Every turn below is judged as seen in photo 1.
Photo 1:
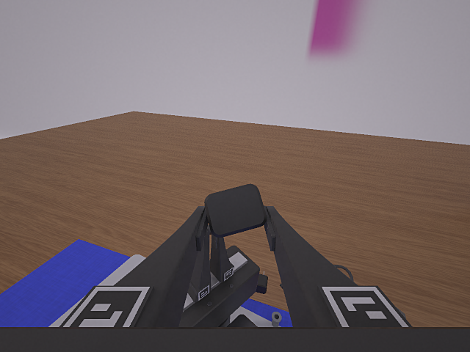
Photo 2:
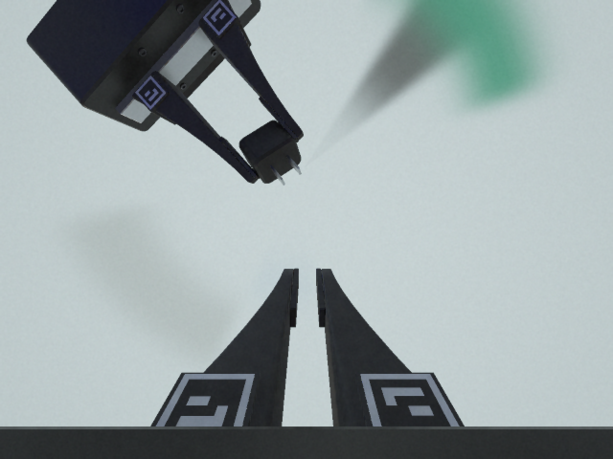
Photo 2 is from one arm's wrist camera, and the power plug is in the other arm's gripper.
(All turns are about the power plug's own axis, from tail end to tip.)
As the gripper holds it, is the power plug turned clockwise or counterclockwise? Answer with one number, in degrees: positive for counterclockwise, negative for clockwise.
14.9

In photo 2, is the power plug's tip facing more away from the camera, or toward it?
toward

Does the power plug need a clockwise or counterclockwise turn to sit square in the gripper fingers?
clockwise
